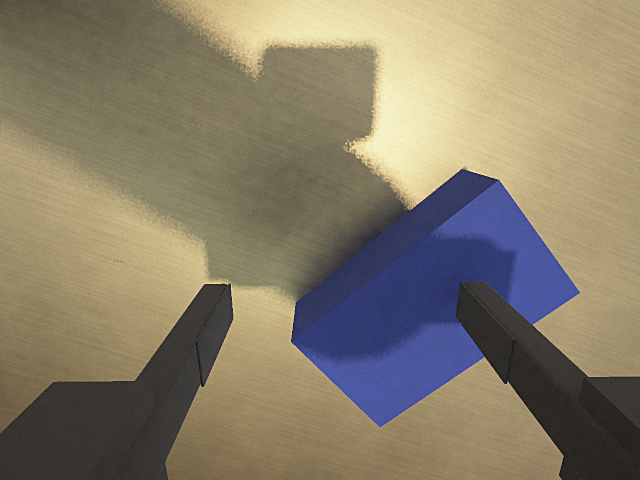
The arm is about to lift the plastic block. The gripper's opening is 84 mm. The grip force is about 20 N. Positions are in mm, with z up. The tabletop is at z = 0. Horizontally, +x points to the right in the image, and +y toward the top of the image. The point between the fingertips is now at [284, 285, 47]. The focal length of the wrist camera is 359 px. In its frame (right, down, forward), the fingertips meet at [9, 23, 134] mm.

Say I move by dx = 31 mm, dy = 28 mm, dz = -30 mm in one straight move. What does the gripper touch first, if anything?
The plastic block

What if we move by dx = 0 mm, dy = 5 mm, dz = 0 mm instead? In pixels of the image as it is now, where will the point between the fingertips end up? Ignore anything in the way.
[345, 288]

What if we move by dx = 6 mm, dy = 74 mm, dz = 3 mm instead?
[369, 85]

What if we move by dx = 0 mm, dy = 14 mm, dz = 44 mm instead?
[359, 330]
